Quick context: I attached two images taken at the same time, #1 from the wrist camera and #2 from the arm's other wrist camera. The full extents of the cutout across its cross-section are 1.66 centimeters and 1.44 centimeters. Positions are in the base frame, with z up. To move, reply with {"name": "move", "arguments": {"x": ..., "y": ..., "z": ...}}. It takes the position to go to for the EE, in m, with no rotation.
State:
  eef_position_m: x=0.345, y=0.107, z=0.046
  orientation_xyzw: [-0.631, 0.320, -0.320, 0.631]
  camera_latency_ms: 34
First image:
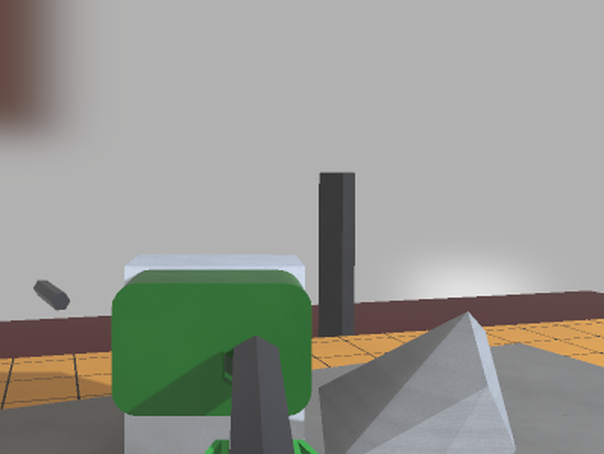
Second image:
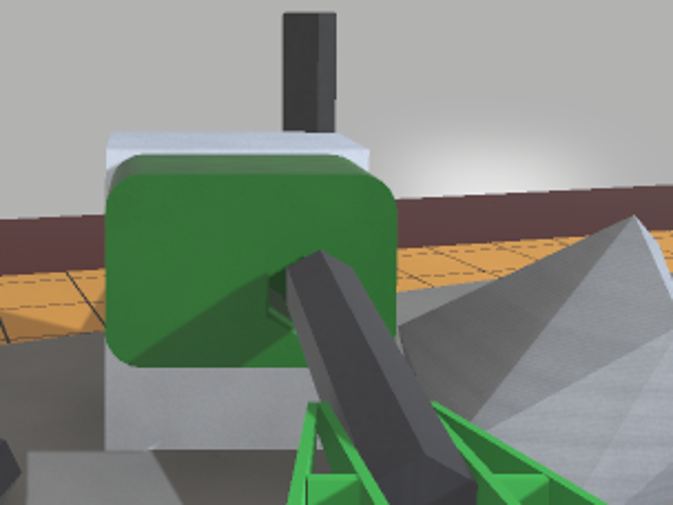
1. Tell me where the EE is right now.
x=0.345, y=0.107, z=0.046
